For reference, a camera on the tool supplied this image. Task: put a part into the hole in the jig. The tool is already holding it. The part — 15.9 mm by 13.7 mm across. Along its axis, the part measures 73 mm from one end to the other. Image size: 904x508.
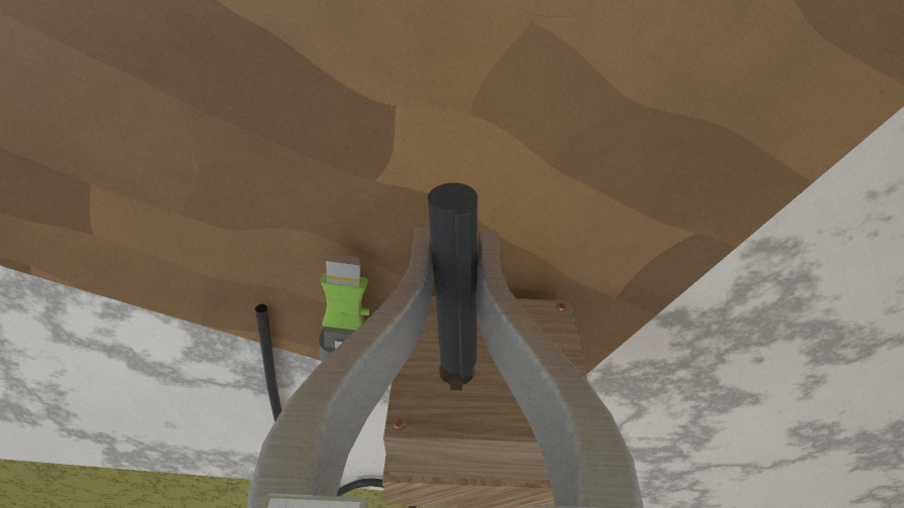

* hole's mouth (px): (456, 369)
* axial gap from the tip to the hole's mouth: 23 mm
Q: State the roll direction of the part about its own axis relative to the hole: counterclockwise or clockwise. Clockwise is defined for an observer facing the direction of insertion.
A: counterclockwise
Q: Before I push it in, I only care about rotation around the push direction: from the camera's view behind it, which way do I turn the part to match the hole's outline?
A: Clockwise
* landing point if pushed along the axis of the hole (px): (457, 392)
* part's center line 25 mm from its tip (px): (456, 313)
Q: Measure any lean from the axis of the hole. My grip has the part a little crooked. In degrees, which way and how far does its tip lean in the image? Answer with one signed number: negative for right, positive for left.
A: -2°
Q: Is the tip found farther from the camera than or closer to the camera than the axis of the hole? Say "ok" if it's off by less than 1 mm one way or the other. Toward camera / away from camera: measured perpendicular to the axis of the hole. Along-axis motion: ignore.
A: closer
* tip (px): (458, 358)
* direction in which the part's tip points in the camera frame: [0.03, 0.75, 0.66]
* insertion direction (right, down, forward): [-0.01, 0.75, 0.66]
